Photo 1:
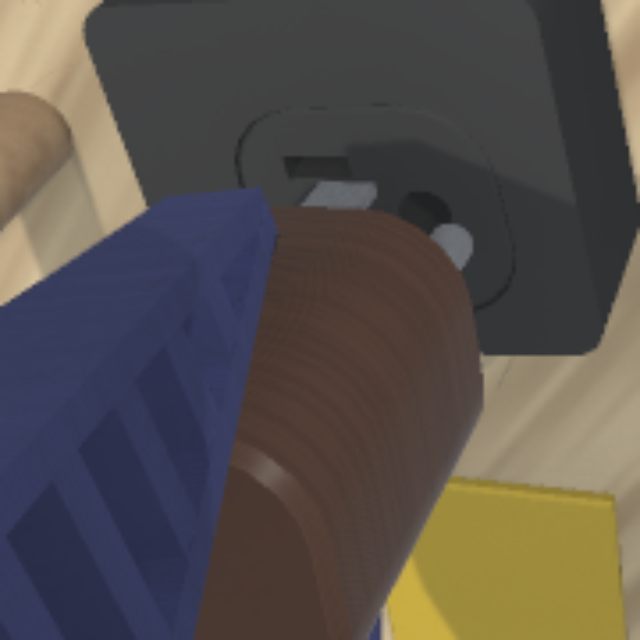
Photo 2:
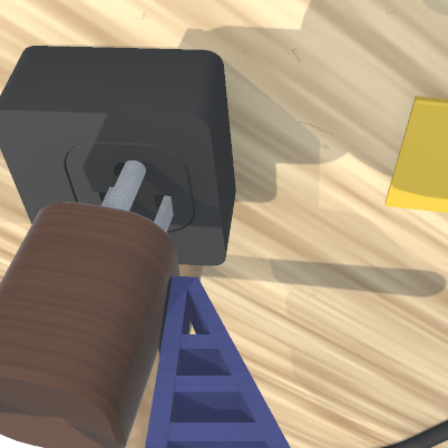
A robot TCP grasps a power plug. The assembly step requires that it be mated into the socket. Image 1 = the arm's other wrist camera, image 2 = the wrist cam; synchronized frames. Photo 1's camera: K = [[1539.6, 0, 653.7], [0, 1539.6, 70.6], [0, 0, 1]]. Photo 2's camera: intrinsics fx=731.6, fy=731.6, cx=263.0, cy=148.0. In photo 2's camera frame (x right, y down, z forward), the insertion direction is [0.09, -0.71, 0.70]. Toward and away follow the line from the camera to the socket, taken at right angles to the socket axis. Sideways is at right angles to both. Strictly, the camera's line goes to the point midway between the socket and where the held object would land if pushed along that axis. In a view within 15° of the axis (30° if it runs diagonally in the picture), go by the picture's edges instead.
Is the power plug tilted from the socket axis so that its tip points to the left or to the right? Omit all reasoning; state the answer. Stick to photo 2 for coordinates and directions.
Right
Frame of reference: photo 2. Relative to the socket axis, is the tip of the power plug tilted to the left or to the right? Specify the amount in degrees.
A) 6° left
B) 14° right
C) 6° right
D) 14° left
C
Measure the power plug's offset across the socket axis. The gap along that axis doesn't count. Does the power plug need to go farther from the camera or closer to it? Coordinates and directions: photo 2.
Farther from the camera, by 3.7 mm.
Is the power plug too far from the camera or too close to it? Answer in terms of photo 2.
Too close to the camera, by 3.7 mm.
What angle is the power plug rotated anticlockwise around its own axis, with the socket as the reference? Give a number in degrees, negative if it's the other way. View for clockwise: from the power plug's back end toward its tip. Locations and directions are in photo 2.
-2
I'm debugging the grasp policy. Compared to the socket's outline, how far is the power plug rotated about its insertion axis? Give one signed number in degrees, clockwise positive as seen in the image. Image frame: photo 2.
2°
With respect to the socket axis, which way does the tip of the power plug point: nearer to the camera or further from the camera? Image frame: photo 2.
Nearer
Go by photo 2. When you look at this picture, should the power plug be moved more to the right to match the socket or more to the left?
left
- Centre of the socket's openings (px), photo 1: [375, 214]
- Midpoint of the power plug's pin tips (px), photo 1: [403, 239]
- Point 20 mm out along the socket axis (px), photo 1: [305, 333]
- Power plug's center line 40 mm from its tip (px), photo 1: [239, 471]
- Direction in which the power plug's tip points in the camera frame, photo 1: [0.21, -0.40, 0.89]
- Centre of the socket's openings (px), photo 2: [131, 189]
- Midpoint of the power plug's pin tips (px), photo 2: [139, 184]
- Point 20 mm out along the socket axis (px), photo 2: [110, 262]
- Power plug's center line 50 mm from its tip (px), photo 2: [48, 395]
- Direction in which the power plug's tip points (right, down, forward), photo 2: [0.20, -0.70, 0.68]
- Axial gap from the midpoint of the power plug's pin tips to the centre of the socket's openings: 1.0 mm
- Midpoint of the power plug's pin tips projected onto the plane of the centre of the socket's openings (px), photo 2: [140, 181]
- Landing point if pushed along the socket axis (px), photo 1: [406, 233]
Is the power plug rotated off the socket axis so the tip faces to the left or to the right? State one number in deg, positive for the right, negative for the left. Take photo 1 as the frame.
4
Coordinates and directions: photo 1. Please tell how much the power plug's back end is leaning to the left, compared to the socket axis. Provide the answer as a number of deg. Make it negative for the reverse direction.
4
